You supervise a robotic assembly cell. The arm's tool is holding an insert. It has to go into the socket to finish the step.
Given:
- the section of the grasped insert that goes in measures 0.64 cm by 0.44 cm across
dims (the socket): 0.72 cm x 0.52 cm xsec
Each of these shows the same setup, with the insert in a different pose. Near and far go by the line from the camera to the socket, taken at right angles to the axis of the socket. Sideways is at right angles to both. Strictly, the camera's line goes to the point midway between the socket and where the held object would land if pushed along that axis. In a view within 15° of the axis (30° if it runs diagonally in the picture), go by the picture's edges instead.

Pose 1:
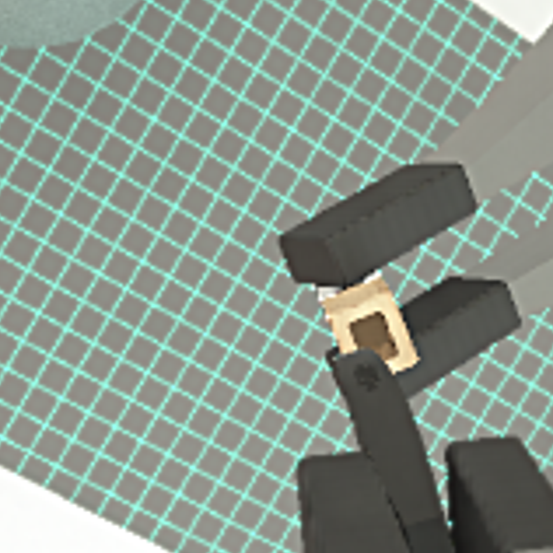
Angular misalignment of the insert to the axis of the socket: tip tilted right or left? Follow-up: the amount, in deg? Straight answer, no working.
0 deg

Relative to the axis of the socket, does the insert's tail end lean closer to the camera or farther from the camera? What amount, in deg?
closer, 1 deg

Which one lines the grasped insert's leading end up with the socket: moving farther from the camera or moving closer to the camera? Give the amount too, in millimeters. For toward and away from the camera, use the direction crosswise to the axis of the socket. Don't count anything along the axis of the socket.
closer, 2.2 mm

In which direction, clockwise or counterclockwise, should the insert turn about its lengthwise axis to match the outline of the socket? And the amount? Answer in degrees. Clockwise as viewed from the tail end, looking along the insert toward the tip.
counterclockwise, 6 deg

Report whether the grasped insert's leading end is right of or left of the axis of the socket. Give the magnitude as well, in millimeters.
left, 4.2 mm

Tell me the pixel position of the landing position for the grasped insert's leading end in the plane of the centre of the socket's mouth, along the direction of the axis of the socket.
(352, 366)

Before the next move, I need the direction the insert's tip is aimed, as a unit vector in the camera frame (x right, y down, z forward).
[-0.04, -0.24, 0.97]

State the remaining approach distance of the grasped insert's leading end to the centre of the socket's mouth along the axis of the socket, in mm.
2.6 mm

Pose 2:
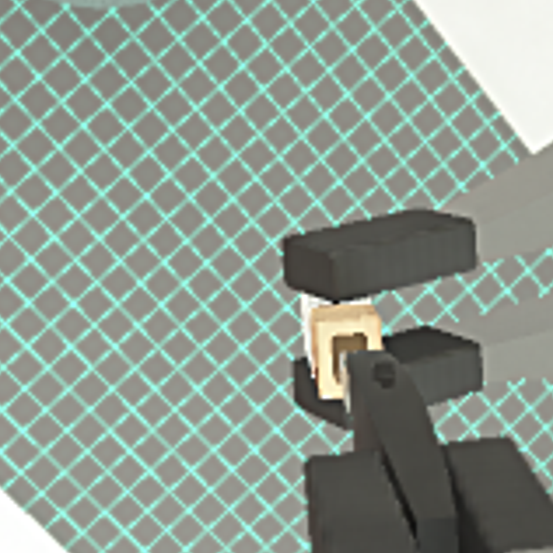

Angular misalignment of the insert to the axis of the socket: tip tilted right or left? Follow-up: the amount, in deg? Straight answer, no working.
0 deg

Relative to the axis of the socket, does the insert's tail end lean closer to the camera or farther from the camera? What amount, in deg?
0 deg

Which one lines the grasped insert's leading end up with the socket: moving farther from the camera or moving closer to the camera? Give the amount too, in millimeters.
0.0 mm

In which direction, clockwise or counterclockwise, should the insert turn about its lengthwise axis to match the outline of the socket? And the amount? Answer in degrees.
0 deg

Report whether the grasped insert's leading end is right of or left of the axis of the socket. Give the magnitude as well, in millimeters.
0.0 mm

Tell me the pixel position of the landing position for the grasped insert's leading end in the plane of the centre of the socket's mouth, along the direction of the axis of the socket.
(350, 358)

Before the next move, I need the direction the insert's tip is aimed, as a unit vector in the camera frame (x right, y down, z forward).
[-0.04, -0.24, 0.97]

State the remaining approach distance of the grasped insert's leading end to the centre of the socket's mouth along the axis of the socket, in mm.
6.4 mm
